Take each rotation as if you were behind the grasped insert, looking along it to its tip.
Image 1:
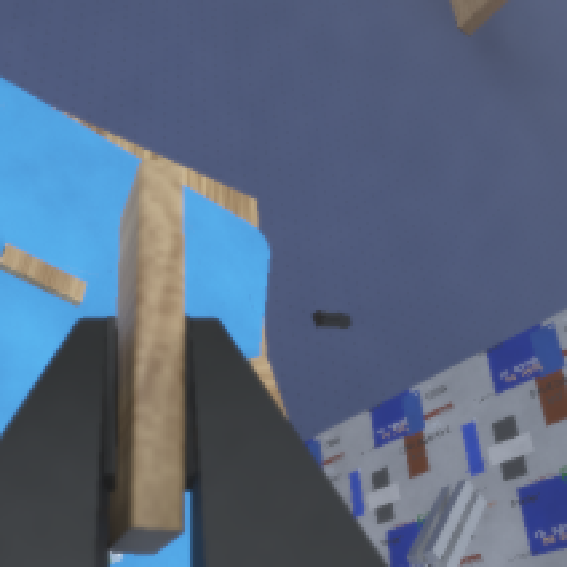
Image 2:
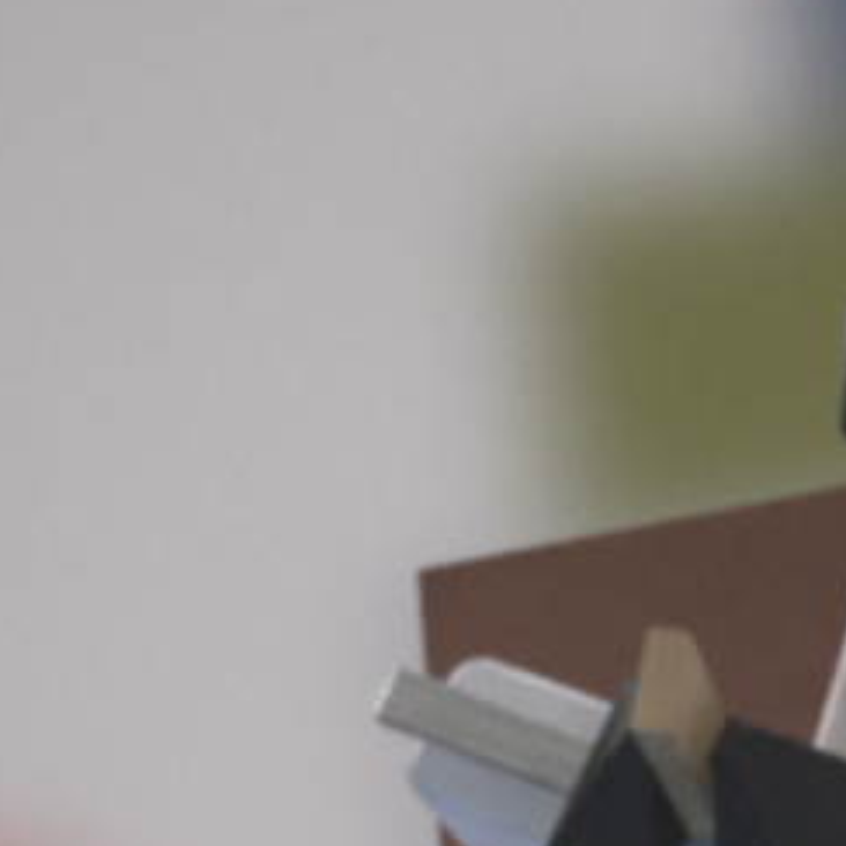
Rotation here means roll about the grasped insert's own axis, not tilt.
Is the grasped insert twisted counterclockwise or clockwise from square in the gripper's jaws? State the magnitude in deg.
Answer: clockwise, 14 degrees
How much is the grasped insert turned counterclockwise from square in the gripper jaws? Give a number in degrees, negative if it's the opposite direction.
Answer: -14
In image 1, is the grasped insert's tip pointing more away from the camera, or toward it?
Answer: away
